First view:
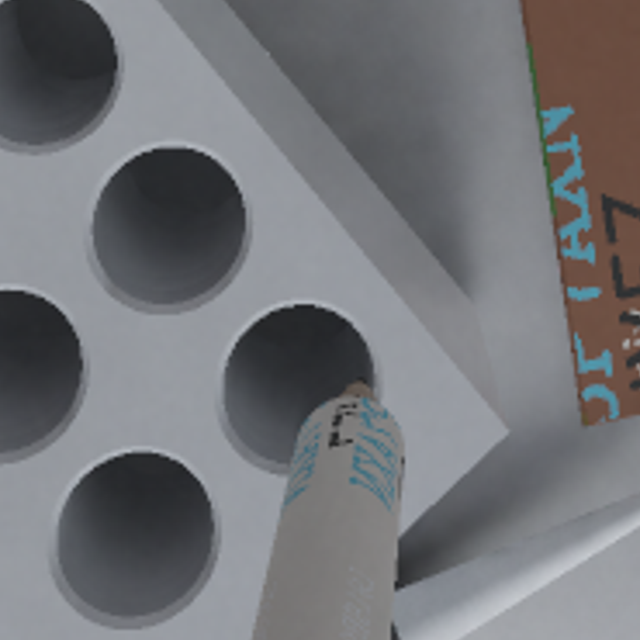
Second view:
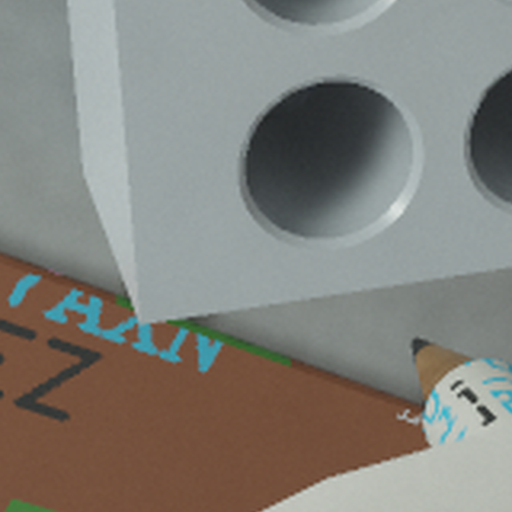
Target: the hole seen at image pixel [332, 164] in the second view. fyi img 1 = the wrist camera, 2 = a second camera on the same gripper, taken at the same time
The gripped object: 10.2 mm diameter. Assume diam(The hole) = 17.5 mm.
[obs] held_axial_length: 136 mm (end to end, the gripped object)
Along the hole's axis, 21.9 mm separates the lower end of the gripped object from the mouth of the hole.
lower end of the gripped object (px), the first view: (361, 381)
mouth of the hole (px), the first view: (299, 387)
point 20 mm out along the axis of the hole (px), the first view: (297, 463)
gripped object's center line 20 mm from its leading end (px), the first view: (347, 469)
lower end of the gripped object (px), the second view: (416, 343)
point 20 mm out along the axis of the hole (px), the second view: (384, 241)
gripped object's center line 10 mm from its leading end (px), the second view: (452, 382)
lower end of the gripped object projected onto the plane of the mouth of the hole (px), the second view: (358, 251)
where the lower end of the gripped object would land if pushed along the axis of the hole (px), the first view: (355, 307)

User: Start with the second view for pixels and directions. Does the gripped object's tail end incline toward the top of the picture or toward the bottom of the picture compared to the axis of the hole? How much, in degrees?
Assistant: 4° up

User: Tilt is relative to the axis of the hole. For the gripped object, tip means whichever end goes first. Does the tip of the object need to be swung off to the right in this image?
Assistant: Yes.

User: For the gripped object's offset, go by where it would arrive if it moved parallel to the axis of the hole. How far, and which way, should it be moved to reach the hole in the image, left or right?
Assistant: 1.9 mm left

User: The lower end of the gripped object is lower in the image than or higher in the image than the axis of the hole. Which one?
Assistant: lower

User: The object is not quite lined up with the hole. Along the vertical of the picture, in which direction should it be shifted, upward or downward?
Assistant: Upward

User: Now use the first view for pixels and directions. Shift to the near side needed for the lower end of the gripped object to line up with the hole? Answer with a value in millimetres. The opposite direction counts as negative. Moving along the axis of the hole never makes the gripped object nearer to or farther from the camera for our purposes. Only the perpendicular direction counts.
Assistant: -8.2

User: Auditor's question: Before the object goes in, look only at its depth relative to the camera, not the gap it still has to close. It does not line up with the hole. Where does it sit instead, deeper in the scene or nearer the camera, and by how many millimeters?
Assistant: Nearer the camera, 8.2 mm

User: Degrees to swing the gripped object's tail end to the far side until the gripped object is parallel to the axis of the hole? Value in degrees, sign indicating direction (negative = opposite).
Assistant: 0
